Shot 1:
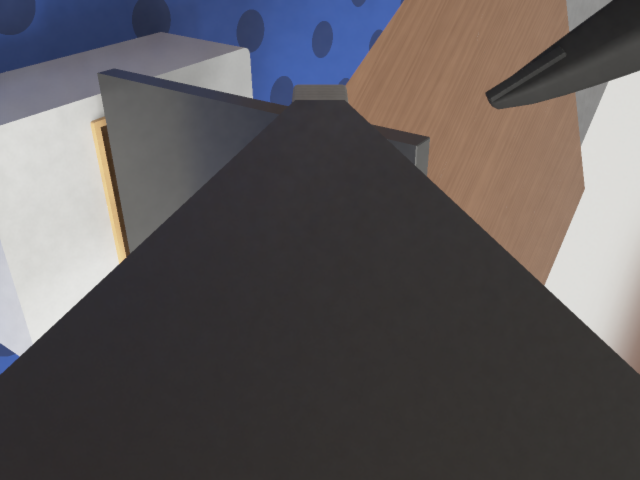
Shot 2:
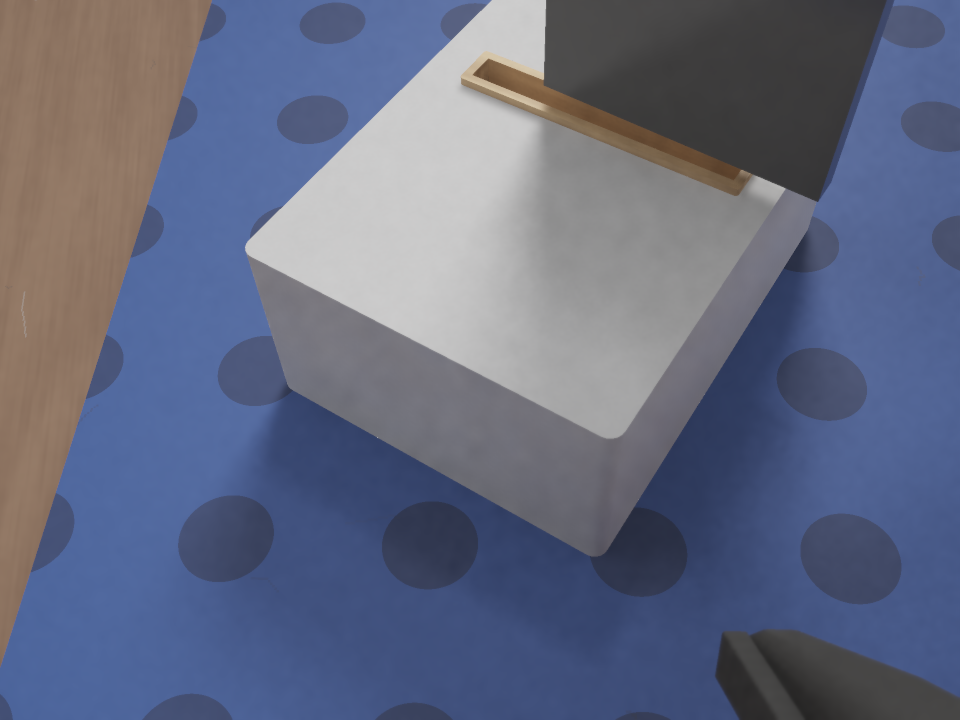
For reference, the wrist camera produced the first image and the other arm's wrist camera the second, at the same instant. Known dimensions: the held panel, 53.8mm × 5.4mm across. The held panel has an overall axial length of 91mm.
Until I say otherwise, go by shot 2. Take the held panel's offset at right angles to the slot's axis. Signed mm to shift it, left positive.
14 mm
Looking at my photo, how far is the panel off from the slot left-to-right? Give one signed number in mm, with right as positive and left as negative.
+14 mm
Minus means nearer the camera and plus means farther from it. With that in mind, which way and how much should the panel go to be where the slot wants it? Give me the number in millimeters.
+6 mm
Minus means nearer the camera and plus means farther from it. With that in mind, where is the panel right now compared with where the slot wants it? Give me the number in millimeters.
-6 mm
